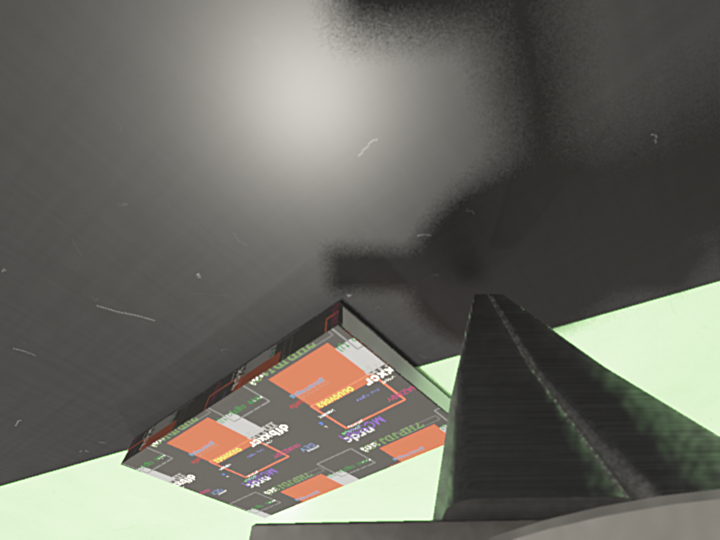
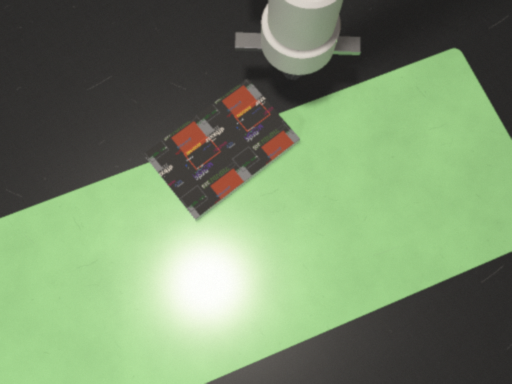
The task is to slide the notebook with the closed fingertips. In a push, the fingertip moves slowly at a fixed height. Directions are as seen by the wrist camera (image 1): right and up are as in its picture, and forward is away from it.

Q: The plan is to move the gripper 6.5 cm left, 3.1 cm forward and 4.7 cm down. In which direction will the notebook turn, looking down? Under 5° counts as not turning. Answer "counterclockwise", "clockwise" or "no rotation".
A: counterclockwise

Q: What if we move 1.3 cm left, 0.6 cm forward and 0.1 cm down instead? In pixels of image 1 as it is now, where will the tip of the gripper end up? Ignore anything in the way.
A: [438, 302]

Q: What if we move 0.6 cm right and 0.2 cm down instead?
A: [503, 306]
